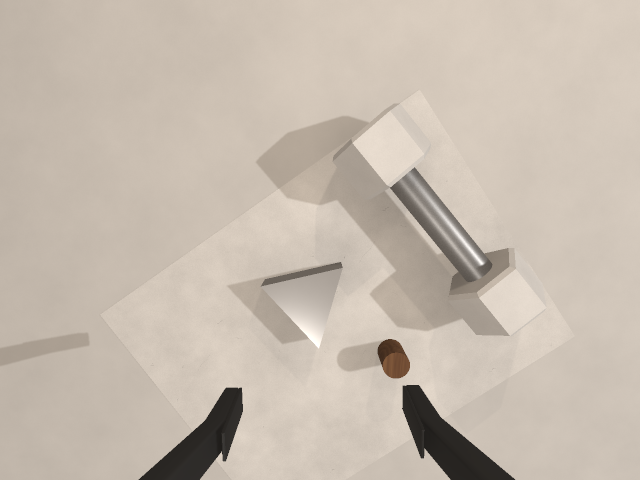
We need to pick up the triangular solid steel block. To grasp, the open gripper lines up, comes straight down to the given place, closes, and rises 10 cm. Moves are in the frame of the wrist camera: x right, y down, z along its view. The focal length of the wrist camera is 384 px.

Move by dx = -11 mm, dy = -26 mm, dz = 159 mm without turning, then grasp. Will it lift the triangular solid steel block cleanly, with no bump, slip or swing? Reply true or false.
false
